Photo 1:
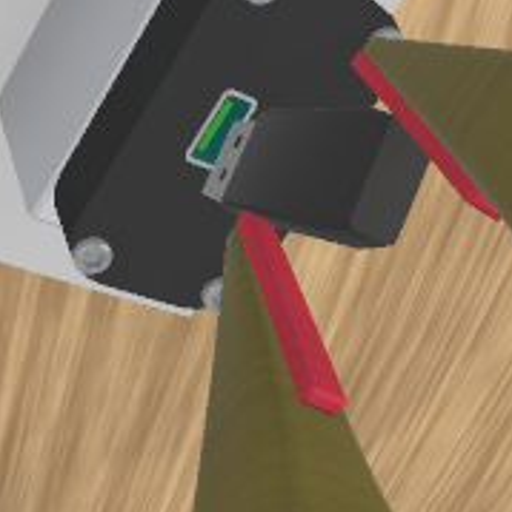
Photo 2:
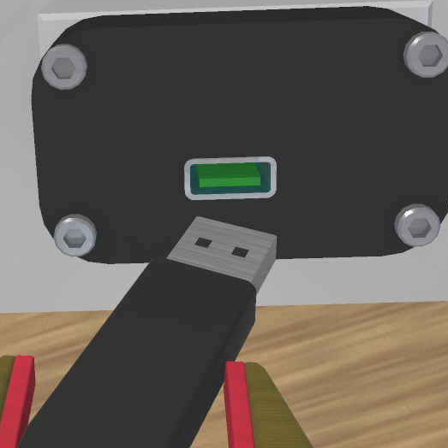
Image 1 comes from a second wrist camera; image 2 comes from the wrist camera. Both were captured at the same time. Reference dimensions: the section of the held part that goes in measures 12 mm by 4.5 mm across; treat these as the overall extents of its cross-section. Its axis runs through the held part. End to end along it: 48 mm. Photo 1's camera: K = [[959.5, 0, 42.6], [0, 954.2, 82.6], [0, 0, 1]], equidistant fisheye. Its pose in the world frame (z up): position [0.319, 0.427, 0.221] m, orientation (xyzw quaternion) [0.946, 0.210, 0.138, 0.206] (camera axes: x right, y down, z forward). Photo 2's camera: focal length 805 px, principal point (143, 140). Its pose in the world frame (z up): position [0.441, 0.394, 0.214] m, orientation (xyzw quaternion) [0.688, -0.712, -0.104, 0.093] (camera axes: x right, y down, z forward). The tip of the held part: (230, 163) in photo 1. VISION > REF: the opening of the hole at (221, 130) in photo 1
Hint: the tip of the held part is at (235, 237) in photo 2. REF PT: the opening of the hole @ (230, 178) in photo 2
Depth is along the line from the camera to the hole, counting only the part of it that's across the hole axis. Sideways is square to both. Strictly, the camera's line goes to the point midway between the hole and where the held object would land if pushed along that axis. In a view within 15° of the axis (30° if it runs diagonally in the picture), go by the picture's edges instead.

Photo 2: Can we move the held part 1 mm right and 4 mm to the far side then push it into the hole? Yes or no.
No. That move goes the wrong way. Tilt the held part's rear end 28° right and 7° to the near side, pivoting on its leading end. Roll it 3° counterclockwise, as seen from its rear end. Shift the held part 1 mm right and 4 mm to the near side. Then slide it straight in.
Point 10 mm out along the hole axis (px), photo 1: (242, 161)
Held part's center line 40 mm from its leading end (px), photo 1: (356, 177)
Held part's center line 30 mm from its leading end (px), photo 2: (143, 384)
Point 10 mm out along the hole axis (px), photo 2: (236, 200)
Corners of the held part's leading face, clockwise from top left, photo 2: (196, 214), (277, 234), (276, 260), (196, 240)
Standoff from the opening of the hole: 14 mm
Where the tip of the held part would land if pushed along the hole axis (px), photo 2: (227, 203)
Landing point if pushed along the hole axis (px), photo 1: (201, 119)
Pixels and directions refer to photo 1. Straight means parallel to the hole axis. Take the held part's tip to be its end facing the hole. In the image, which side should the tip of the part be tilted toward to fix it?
Right
